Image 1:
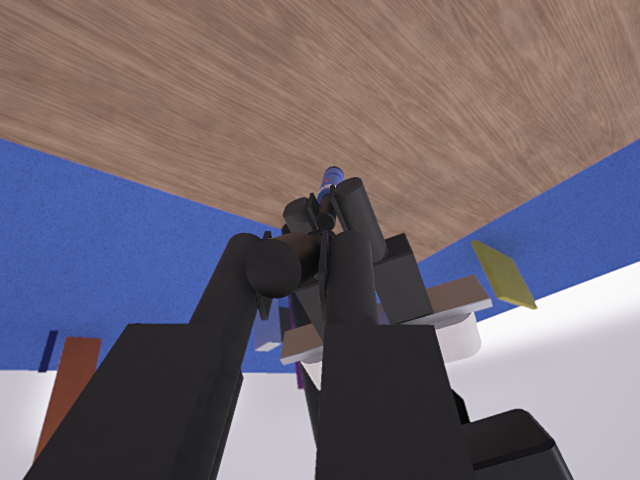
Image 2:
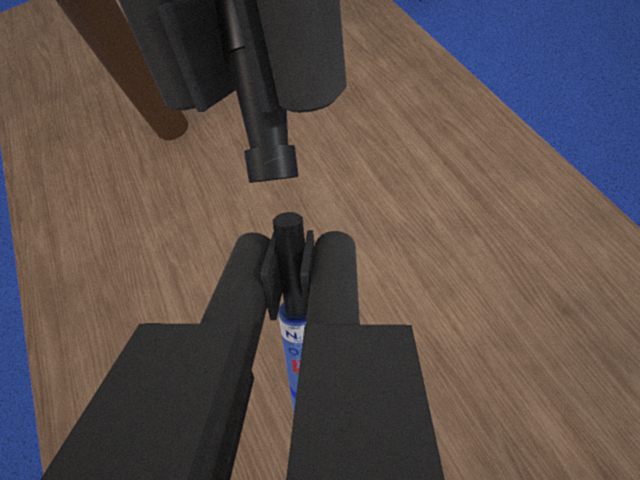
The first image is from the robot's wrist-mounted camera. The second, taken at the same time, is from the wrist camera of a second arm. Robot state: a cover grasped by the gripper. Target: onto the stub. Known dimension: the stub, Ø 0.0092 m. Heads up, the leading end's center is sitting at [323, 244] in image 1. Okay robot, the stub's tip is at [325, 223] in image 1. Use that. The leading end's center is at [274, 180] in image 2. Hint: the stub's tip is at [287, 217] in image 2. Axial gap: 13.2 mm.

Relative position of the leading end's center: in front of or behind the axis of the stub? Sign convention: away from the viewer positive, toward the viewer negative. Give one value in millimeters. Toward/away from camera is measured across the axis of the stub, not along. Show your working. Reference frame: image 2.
Image 2: leading end at [274, 180], stub at [287, 217]
Image 1: leading end at [323, 244], stub at [325, 223]
Let g be the gap along the axis, d the offset away from image 2's camera, and s the offset to the right in image 2
s ≈ -2.4 mm
In image 2 it looks 10.3 mm out along the axis: 0.9 g + 0.43 d + 0.01 s = 10.3
In image 1 it looks 8.7 mm out along the axis: 0.34 g - 0.67 d - 0.66 s = 8.7
Solving: g = 13.3 mm, d = -3.9 mm
Final answer: -3.9
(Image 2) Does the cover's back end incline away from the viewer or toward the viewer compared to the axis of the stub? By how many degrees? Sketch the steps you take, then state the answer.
If it were straight, the cover would be seen about 71° from end-on
It's seen about 90° from end-on
Its back end leans 90 - 71 = 19° away from the viewer, so its leading end points toward the viewer
Final answer: 19° away
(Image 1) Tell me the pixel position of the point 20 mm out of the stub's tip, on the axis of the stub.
[321, 240]
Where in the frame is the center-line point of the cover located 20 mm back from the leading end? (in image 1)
[308, 252]
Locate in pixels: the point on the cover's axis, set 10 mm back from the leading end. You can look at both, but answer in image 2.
[268, 141]
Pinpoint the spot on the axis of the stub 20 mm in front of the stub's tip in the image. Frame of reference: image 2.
[279, 150]
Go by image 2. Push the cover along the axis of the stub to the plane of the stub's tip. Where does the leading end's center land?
[279, 224]
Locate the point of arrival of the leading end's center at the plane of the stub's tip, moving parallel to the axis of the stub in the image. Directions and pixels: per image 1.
[325, 232]
